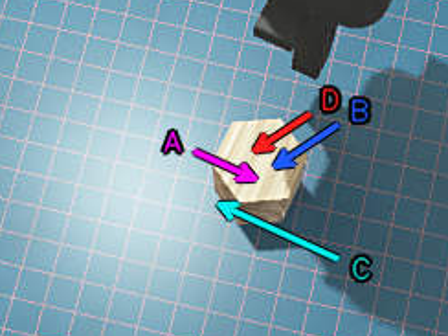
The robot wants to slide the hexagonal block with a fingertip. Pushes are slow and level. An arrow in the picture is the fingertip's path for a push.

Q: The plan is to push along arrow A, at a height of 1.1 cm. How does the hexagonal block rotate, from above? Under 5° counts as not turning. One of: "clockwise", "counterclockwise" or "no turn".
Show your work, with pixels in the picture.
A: The push goes from (196, 152) to (253, 178).
In the picture, it goes mostly right.
The center of mass is at (258, 174). Projected to the push's height, it's at (257, 180).
The push's line passes through the center of mass.
Pushing right, through the center of mass, slides it with almost no turn.
Answer: no turn
